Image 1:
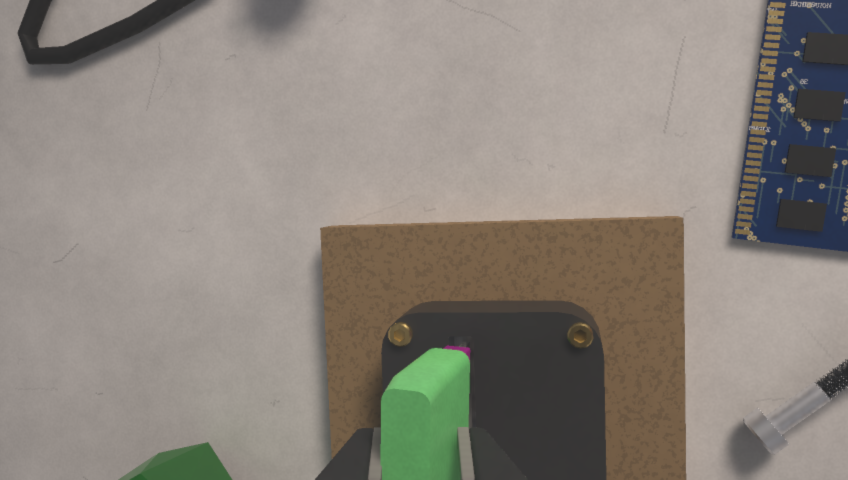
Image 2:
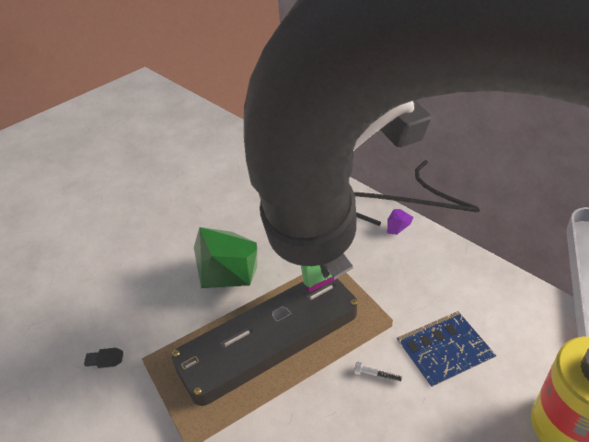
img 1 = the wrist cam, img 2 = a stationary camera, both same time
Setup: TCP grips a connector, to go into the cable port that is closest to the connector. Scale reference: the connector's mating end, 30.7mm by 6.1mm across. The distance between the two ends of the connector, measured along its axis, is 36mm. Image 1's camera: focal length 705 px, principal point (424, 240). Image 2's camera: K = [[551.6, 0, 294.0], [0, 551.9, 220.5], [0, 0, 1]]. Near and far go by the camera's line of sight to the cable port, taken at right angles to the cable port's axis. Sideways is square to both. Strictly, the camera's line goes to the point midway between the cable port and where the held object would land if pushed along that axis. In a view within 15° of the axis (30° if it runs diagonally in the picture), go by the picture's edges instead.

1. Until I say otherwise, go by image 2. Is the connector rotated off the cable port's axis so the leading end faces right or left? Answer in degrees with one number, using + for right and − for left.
4
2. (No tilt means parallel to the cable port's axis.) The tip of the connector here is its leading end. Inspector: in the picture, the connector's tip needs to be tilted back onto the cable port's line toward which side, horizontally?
Left
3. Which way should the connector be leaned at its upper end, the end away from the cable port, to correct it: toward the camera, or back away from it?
Toward the camera
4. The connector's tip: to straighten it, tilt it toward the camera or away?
Away, by 6°.
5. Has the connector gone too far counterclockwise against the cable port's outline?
No
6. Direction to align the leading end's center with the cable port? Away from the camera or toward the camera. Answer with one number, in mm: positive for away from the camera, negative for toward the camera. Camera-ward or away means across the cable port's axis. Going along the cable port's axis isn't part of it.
0.0
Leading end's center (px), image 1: (456, 409)
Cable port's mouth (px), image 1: (462, 397)
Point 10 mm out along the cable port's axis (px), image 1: (456, 409)
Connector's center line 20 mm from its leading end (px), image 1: (430, 439)
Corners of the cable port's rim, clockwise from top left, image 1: (448, 336), (473, 336), (477, 457), (452, 456)
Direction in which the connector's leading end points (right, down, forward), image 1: [0.32, -0.09, 0.94]
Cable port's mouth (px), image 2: (321, 290)
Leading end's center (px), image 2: (321, 284)
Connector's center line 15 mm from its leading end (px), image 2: (319, 272)
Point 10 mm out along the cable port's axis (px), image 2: (321, 284)
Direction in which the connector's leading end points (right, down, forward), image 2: [0.12, 0.79, 0.60]
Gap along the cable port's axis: 9.8 mm
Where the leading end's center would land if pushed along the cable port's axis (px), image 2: (321, 290)
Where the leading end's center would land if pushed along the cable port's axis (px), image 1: (462, 397)
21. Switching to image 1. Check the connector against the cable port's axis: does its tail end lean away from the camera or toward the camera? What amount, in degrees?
3° away
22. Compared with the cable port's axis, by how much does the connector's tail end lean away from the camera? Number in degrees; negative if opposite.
3
